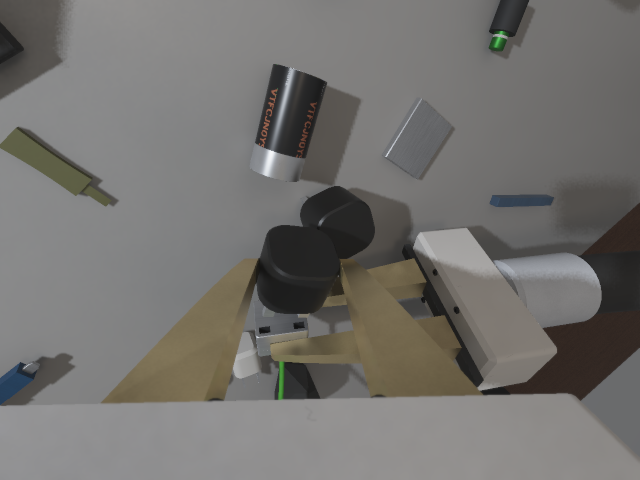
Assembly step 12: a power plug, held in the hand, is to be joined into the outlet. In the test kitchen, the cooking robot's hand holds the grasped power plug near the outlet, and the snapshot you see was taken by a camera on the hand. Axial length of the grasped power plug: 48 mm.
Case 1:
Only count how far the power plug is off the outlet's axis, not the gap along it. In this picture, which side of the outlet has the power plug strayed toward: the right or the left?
It has strayed toward the right.
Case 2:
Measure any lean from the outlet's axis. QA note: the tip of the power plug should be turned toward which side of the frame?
Right
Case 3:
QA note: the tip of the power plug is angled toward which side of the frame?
Left
